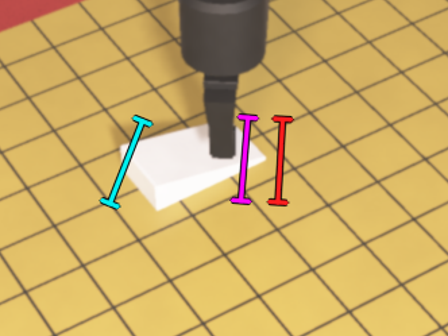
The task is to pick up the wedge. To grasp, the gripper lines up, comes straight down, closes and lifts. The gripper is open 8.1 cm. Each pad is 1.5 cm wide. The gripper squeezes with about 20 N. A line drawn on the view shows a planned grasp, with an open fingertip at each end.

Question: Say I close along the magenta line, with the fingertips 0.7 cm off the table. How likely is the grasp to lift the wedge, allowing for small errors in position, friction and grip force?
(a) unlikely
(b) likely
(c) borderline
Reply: a
